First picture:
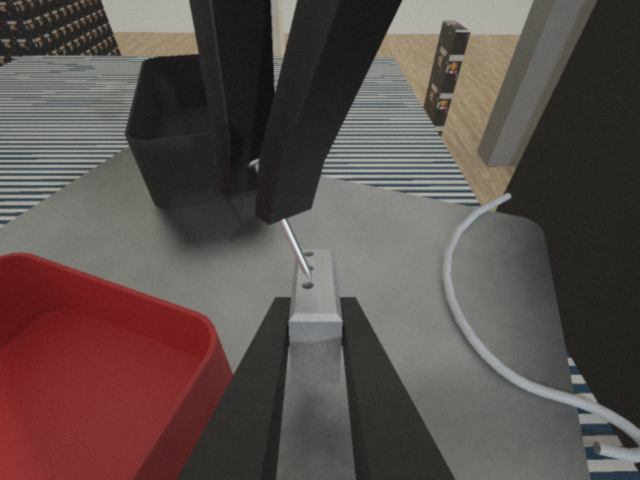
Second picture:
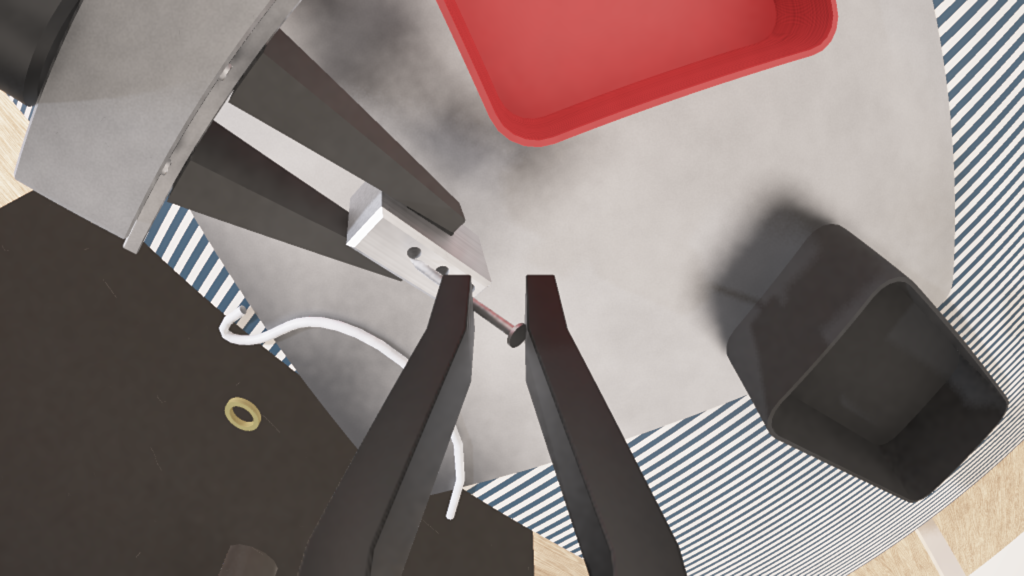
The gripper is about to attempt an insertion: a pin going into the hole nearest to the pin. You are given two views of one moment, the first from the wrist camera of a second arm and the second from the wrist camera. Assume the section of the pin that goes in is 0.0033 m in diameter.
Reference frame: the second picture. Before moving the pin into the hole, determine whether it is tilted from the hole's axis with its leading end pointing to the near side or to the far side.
Far side
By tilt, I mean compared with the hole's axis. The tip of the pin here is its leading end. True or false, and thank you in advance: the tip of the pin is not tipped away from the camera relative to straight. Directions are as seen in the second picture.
False
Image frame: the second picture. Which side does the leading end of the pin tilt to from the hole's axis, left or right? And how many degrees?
32 degrees left
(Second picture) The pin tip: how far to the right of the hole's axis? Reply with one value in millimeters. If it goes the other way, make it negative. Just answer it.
-1.4
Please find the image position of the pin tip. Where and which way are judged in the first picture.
x=312, y=281
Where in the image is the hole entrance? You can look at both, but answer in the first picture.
x=307, y=285
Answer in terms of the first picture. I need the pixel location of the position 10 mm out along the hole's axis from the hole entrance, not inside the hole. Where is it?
x=307, y=262
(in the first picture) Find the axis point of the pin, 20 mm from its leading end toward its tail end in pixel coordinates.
x=289, y=233
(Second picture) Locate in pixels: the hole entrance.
x=414, y=252
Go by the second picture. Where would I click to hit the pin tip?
x=410, y=258
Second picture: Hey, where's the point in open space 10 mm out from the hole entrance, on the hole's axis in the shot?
x=416, y=272
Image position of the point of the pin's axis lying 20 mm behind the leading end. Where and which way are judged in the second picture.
x=449, y=287
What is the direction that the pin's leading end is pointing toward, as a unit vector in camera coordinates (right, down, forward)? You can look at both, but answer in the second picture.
[-0.70, -0.45, 0.55]
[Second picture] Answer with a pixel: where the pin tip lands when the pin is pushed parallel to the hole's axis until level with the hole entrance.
x=410, y=255
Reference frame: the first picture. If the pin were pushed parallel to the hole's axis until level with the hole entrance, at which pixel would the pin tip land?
x=312, y=285
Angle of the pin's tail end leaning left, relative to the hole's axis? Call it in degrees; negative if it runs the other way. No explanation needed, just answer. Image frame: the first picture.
24
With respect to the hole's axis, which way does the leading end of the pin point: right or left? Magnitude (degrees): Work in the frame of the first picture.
24 degrees right
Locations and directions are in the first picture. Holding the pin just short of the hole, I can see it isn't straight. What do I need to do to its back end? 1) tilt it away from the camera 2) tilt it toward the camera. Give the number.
2
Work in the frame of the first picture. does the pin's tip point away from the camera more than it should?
no
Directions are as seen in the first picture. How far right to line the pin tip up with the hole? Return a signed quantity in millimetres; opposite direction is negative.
-1.7
